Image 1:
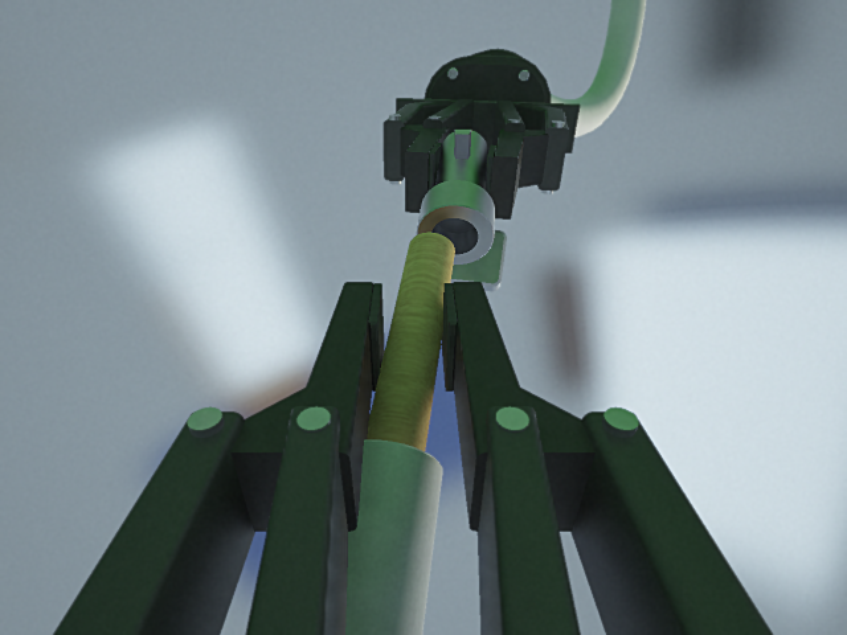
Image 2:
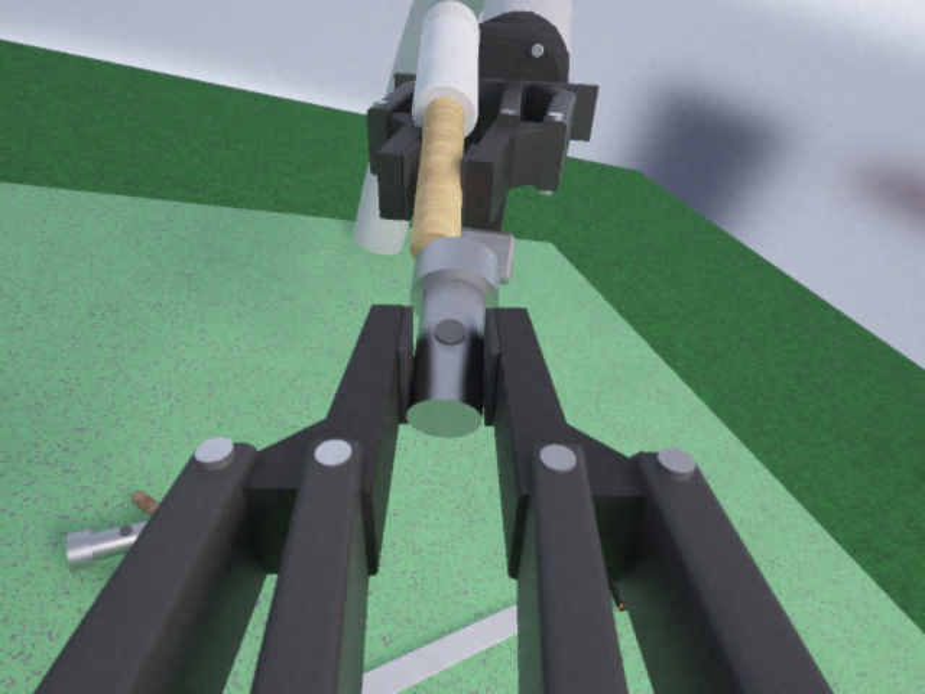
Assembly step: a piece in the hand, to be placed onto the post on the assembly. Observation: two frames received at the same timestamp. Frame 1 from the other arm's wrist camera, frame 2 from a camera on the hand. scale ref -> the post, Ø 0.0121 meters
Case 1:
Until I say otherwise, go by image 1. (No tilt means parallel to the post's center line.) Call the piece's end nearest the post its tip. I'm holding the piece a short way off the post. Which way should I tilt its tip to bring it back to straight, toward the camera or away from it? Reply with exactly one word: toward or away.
away
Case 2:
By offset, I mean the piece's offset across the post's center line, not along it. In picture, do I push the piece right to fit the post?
No
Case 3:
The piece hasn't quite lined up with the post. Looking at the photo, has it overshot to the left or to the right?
It has overshot to the right.
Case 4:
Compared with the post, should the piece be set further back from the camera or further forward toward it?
Further back
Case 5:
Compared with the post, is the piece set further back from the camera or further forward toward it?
Further forward
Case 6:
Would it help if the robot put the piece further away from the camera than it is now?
Yes
